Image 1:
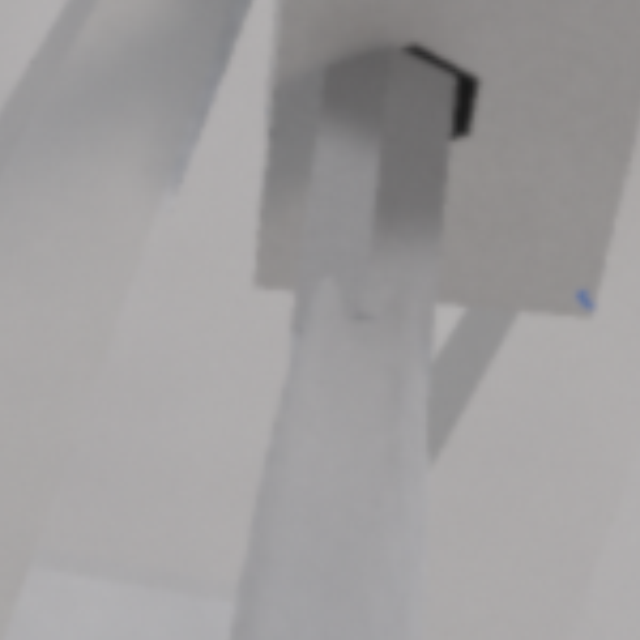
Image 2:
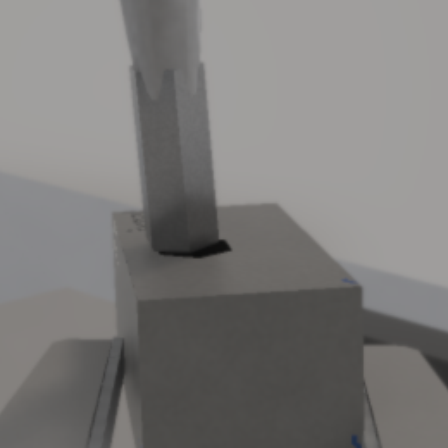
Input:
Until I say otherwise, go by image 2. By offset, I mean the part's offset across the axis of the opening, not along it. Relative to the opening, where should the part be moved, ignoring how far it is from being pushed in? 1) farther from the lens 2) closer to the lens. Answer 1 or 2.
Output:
2
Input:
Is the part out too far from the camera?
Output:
Yes
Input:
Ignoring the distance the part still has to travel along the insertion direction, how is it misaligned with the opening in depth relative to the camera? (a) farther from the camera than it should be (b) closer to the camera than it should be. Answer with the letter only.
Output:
a
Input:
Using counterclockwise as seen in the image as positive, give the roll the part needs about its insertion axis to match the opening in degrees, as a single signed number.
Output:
-4
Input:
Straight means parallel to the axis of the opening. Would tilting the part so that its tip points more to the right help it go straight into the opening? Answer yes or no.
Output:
no
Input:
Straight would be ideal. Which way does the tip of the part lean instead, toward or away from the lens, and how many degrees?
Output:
Away from the lens, 4°
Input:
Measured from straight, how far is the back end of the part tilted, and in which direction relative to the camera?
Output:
4°, toward the camera
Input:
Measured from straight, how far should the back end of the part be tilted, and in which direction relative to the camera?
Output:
4°, away from the camera
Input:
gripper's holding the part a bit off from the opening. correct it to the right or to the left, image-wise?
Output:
to the right
